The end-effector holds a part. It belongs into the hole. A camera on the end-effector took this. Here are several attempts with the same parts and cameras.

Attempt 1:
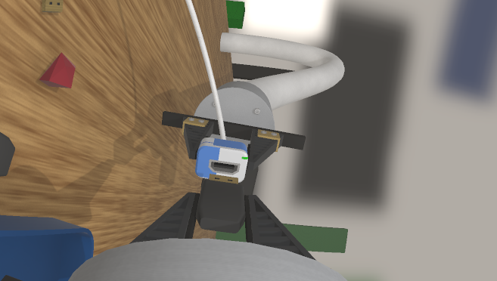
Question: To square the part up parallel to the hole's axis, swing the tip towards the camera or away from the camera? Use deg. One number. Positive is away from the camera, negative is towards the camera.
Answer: 0

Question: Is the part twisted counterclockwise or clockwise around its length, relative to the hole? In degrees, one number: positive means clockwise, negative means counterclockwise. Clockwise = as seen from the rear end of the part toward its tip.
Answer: 0
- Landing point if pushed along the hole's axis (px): [224, 167]

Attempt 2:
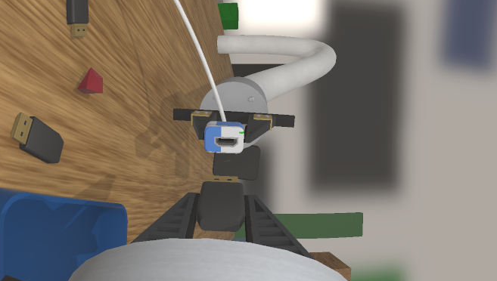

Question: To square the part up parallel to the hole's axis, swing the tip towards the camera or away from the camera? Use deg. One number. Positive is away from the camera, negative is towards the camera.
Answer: 0

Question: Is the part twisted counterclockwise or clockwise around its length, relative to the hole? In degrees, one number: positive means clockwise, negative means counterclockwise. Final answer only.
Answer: 0
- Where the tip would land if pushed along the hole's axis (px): [226, 142]

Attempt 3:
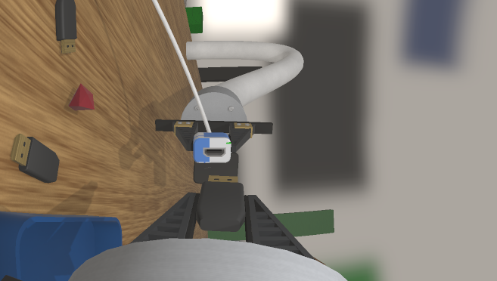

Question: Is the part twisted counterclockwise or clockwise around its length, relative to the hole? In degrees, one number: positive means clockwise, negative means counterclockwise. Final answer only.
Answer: 0
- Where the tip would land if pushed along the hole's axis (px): [214, 139]

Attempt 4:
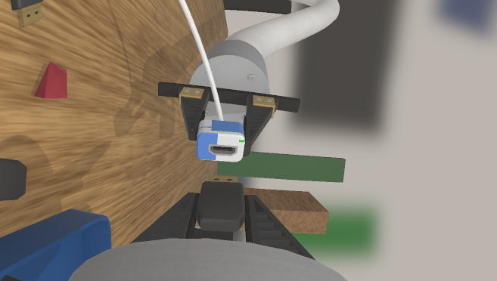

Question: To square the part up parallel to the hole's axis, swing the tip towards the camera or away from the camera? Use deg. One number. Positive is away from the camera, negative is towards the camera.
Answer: -15

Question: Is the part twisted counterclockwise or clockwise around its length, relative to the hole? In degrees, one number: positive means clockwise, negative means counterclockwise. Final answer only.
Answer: -4
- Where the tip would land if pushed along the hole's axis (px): [223, 147]

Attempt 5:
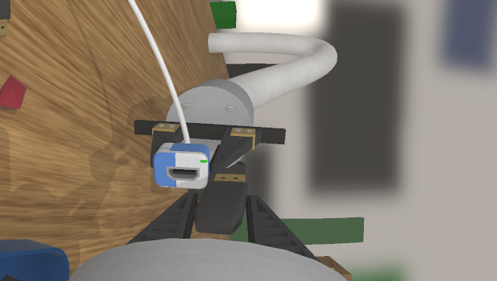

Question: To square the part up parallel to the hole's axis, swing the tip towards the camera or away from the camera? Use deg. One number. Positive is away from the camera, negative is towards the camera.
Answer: 6

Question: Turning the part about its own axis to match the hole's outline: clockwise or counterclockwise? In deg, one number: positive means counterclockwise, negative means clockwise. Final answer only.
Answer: -5
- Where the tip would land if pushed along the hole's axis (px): [231, 176]

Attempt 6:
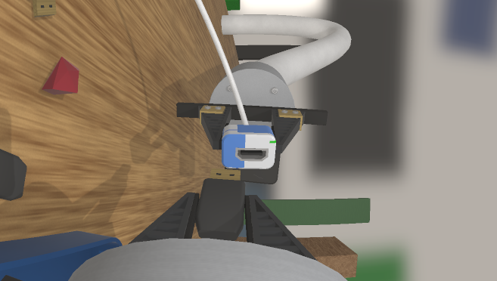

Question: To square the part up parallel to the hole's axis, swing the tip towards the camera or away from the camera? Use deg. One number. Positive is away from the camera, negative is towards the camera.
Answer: 10

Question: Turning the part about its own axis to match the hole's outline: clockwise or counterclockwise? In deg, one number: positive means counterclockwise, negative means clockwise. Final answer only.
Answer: 1
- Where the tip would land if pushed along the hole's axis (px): [226, 163]

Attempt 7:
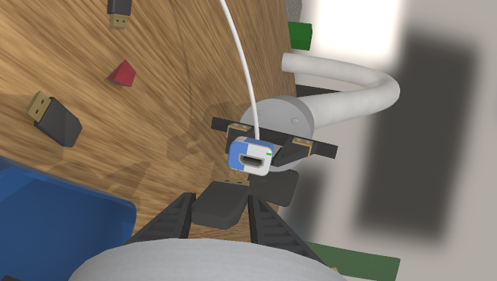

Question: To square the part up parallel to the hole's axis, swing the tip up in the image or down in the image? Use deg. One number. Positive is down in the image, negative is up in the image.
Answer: 0

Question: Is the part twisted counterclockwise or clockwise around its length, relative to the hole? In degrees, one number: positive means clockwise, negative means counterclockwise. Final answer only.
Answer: -6
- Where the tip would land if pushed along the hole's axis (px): [251, 158]

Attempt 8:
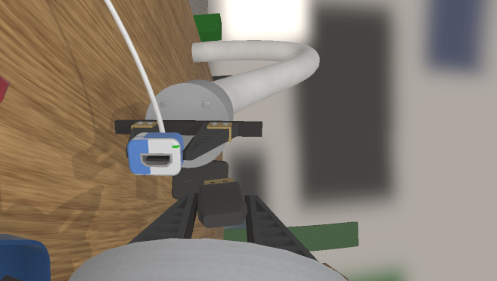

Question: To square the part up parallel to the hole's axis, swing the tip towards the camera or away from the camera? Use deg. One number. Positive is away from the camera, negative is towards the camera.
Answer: -4

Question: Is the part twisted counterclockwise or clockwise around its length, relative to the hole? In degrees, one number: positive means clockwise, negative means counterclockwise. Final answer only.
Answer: -5
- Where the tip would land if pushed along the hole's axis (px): [218, 179]
